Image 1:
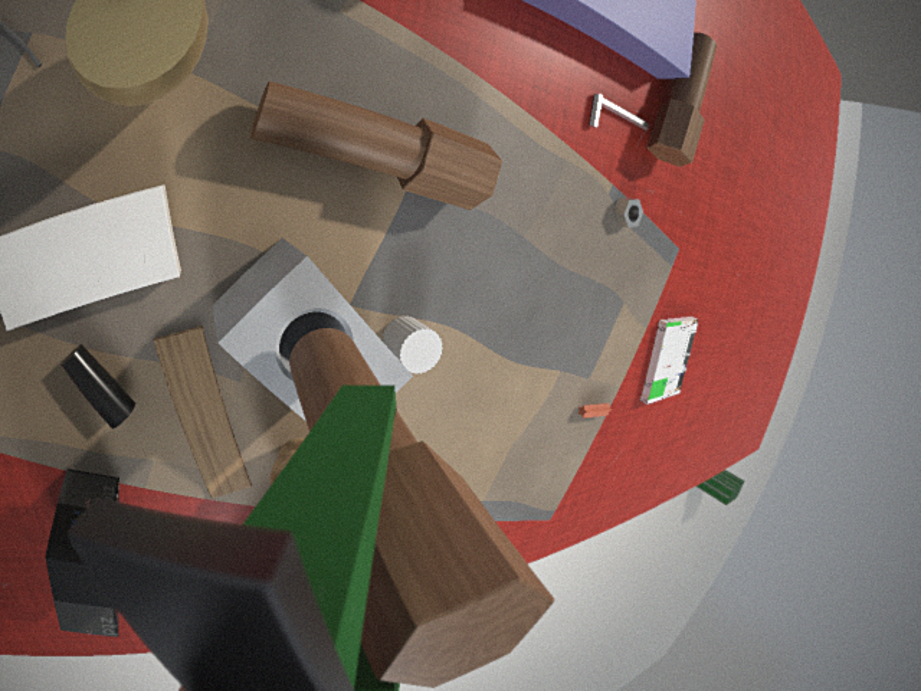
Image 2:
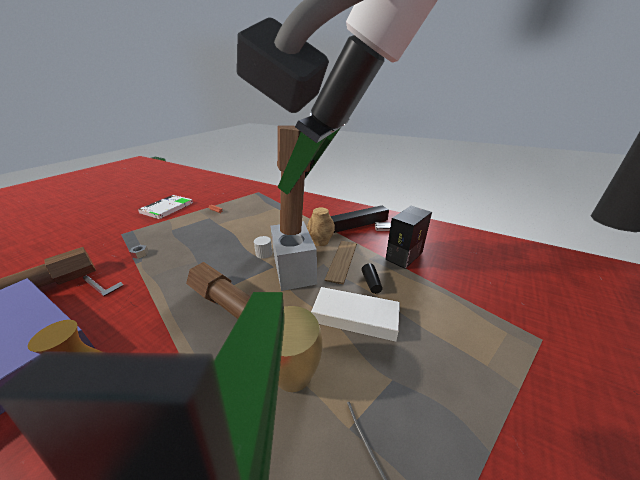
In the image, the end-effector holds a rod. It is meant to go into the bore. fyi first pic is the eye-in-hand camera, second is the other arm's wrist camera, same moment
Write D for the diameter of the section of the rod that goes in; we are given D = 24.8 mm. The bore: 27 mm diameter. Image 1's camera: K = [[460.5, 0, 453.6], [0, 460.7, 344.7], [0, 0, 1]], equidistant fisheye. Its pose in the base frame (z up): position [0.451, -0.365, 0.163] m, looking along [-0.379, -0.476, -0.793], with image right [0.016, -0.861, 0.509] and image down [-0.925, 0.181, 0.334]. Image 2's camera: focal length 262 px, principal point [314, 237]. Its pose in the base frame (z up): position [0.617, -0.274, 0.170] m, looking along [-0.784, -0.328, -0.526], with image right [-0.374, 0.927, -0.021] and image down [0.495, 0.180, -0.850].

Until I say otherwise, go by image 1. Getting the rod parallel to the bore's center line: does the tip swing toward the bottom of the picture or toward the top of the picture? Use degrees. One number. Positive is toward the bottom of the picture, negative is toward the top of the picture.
4
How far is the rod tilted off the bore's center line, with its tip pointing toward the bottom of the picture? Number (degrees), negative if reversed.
-4
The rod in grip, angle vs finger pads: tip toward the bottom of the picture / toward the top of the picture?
Up
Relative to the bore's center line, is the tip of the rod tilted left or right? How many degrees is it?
5 degrees right
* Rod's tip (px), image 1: [324, 361]
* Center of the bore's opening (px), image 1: [315, 348]
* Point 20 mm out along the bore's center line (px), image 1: [330, 368]
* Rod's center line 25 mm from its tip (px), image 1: [341, 398]
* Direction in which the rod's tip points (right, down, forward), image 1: [-0.44, -0.42, 0.80]
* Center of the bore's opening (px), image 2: [291, 239]
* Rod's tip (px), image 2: [290, 229]
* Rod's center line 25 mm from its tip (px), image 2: [291, 210]
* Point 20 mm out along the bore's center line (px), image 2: [290, 224]
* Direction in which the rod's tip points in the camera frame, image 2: [-0.08, 0.87, 0.49]
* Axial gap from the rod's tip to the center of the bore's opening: 12.8 mm
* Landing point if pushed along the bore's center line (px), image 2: [291, 239]
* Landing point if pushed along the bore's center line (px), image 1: [315, 348]
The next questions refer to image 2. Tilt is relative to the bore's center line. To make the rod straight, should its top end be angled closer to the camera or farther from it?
It should be angled closer to the camera.
